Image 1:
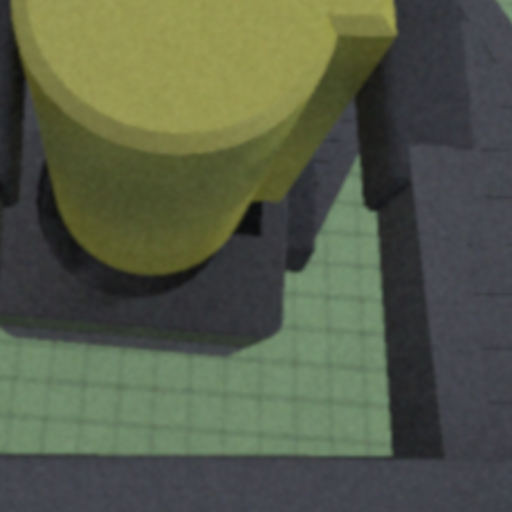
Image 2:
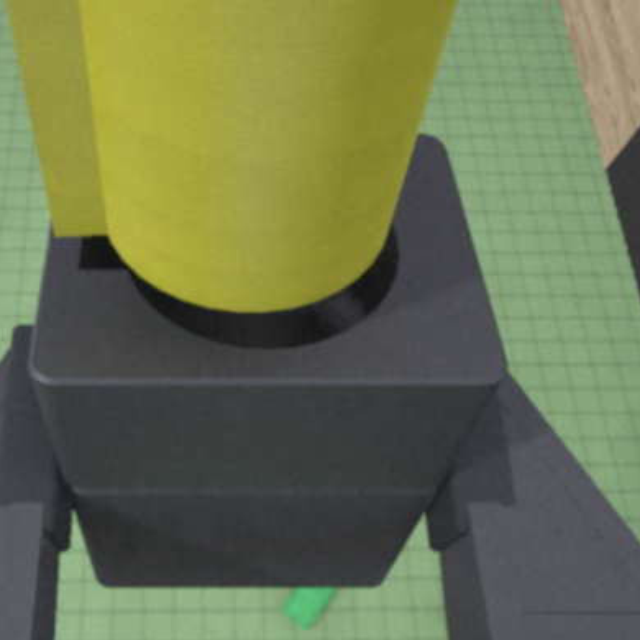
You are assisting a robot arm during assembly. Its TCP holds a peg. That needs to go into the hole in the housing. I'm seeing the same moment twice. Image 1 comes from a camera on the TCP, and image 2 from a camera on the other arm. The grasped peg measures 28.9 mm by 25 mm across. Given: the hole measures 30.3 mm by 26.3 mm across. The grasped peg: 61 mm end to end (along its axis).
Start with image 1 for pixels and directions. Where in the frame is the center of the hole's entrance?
(134, 195)
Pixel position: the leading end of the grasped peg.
(151, 176)
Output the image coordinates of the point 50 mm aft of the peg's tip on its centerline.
(170, 39)
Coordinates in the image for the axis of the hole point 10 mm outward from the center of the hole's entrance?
(136, 180)
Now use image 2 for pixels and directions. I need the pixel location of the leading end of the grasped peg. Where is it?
(244, 210)
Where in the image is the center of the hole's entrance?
(260, 240)
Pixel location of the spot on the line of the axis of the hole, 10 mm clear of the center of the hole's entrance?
(268, 154)
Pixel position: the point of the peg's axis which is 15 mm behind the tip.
(257, 54)
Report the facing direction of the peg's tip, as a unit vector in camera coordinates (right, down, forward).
[-0.01, 0.54, 0.84]
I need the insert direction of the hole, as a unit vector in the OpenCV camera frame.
[0.00, 0.56, 0.83]
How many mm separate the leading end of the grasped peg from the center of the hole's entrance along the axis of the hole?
5.2 mm
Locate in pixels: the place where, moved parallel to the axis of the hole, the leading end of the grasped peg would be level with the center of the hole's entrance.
(242, 252)
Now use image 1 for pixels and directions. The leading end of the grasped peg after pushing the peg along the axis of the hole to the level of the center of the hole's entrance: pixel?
(149, 184)
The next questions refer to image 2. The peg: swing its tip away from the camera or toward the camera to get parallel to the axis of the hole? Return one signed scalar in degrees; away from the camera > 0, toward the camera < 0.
-1
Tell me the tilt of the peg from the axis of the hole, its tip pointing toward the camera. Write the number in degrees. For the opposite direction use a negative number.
-1
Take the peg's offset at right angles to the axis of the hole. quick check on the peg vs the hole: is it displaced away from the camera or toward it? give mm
toward the camera, 1.8 mm
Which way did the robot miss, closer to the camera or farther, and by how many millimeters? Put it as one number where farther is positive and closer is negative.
-1.8 mm
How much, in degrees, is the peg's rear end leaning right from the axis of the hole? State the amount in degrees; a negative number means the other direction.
+1
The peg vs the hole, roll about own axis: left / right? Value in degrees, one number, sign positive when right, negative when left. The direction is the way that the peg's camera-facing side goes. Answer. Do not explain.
+4
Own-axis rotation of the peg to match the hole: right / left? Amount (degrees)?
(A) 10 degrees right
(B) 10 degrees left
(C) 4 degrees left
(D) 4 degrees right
C
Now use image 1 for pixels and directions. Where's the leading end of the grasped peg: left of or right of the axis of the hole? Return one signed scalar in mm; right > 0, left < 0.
+2.0
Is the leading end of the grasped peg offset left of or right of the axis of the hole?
right
